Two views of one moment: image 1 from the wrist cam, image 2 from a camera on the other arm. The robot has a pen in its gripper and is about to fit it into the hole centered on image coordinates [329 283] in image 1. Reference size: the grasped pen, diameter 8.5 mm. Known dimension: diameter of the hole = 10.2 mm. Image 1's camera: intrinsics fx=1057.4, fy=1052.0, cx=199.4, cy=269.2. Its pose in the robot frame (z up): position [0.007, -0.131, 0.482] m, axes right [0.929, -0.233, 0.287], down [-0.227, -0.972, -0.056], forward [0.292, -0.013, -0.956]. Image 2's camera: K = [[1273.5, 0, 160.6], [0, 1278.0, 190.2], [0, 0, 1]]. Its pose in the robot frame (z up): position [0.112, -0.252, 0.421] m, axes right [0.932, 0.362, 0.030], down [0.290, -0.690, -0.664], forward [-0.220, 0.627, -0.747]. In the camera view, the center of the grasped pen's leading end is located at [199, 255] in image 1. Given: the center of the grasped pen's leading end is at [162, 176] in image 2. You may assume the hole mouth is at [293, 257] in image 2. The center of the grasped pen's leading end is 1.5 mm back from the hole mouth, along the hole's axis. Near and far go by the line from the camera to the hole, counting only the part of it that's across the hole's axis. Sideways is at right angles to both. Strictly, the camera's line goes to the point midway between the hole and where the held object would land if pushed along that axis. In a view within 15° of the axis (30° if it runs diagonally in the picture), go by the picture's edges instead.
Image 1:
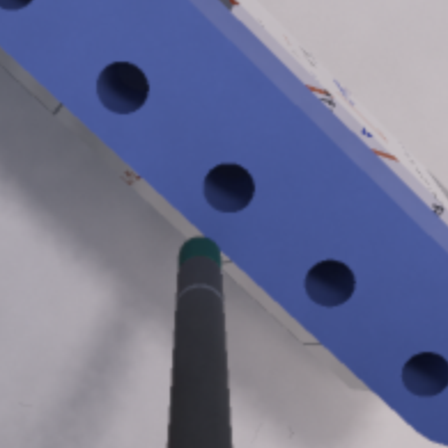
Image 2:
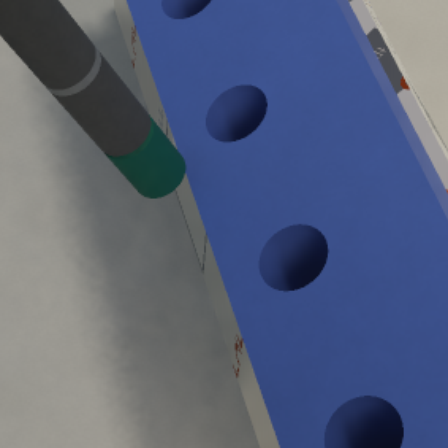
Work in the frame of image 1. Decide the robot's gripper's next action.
Swing the pen's back end 4° to the left, pivoting on its leading end. Shift the pen 26.2 mm to the right and 5.7 mm further from the camera. Then guide it straight in.
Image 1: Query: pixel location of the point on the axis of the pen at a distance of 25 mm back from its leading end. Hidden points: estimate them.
[199, 298]
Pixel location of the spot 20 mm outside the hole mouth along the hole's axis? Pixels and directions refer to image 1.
[335, 320]
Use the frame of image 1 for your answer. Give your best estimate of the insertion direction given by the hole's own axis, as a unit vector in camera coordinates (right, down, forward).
[0.07, -0.33, 0.94]
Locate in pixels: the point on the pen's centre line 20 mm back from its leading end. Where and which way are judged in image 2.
[103, 105]
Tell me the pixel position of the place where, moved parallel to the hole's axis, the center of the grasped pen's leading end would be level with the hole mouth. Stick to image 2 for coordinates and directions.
[167, 181]
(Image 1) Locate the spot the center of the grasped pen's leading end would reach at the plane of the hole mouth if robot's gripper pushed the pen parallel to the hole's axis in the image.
[200, 252]
